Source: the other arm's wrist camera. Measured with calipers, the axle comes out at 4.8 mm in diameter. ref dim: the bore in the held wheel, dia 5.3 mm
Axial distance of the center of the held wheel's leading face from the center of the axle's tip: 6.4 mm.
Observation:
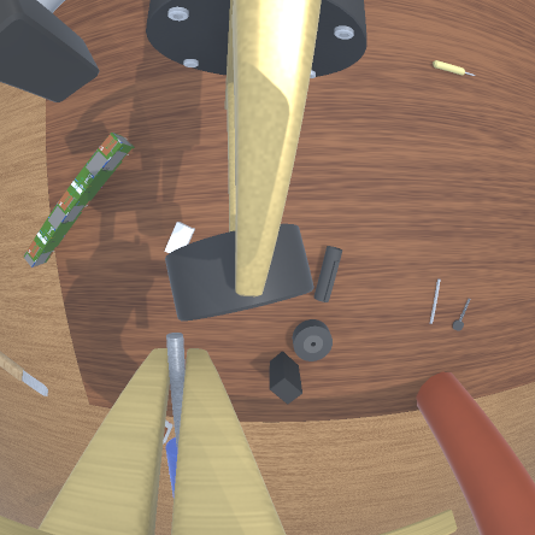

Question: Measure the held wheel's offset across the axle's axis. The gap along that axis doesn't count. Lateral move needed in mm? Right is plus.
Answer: -20.7 mm
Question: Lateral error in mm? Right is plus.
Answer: 20.7 mm
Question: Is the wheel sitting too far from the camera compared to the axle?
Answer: Yes
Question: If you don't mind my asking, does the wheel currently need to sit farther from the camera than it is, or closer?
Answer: closer
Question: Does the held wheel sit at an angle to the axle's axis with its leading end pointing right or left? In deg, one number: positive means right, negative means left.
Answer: +11
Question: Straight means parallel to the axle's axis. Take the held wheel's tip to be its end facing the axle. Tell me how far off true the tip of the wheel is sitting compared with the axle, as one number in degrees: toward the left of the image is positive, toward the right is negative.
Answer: -11°
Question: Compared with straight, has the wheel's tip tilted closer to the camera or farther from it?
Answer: Closer to the camera.
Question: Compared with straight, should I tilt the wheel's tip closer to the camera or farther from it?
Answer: Farther from the camera.
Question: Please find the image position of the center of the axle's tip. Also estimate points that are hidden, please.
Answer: x=174, y=335
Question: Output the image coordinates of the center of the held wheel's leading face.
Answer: x=246, y=305
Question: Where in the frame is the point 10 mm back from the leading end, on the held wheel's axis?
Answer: x=239, y=272
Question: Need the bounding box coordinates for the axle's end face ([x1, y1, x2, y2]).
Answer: [166, 332, 183, 338]
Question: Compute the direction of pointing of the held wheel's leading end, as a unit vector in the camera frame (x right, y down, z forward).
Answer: [0.22, 0.97, -0.11]
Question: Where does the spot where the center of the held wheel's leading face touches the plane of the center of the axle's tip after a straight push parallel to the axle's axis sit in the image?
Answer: x=246, y=326
